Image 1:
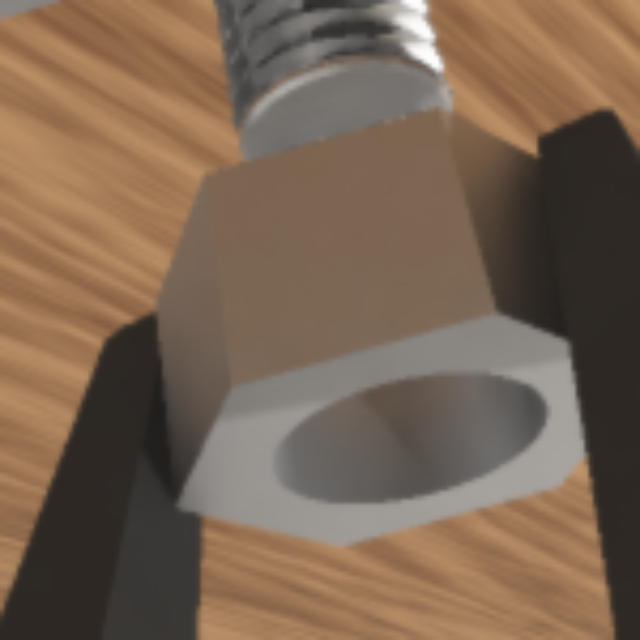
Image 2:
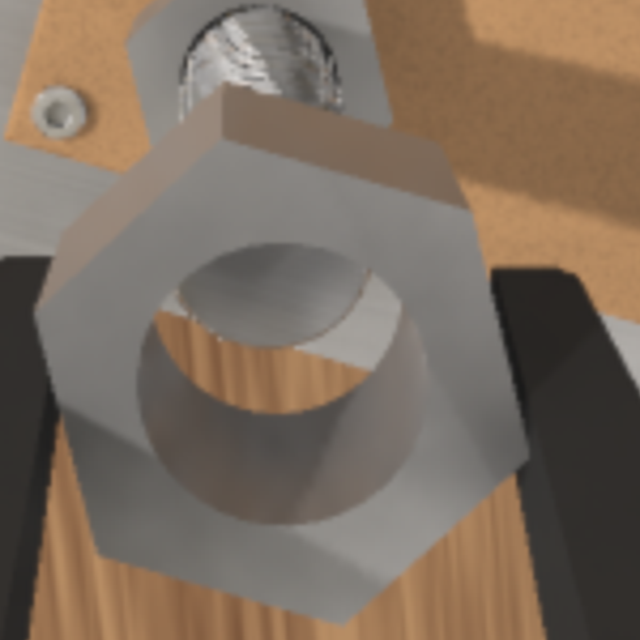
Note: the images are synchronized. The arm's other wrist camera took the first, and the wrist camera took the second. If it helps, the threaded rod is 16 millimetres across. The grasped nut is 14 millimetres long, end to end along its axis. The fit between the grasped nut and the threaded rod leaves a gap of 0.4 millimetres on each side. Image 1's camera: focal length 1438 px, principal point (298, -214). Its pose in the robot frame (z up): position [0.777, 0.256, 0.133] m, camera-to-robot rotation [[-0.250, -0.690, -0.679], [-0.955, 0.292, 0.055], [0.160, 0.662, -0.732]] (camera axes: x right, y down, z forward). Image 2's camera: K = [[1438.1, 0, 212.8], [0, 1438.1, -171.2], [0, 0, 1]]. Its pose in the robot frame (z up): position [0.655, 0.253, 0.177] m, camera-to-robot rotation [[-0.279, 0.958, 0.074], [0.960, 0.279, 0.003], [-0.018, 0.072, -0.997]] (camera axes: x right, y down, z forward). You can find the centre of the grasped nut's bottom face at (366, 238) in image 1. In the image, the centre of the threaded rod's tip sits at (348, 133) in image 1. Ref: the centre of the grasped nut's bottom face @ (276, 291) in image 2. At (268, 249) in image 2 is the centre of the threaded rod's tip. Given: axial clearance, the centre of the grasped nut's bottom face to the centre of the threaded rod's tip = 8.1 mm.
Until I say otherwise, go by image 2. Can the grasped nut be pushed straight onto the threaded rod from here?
Yes. It's lined up and straight, so push it straight on.
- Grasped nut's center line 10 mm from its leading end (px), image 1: (398, 383)
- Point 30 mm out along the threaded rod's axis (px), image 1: (449, 590)
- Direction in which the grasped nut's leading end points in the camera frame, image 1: [-0.16, -0.66, 0.73]
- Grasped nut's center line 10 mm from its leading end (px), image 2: (280, 357)
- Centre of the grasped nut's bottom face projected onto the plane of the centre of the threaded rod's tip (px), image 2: (273, 248)
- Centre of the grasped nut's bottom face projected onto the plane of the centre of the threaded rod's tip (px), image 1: (344, 136)
